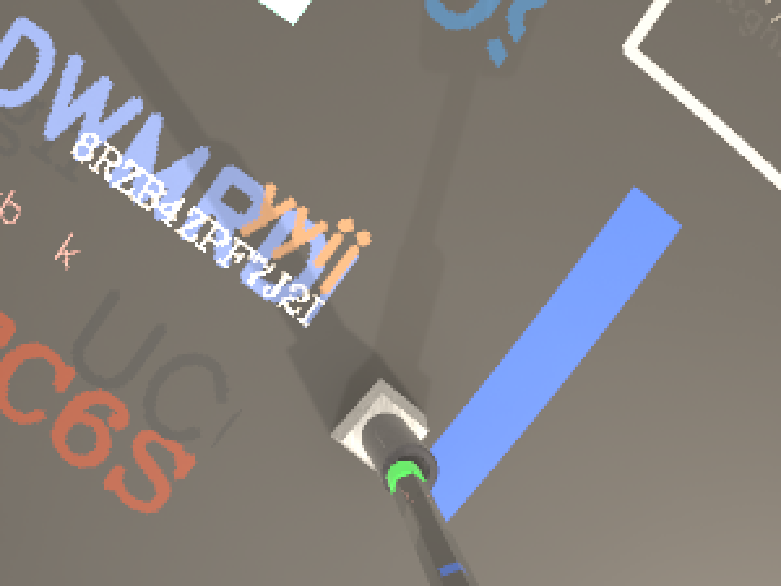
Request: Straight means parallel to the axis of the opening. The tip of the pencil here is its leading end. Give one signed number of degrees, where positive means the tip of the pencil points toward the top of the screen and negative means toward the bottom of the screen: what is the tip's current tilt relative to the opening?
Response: 6
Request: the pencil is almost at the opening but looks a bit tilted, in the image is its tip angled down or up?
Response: its tip is angled up.
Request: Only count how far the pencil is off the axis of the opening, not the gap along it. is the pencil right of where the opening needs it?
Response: no
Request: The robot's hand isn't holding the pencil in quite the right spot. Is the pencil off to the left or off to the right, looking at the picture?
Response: It's off to the left.
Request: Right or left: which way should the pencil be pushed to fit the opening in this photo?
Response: It should be pushed to the right.
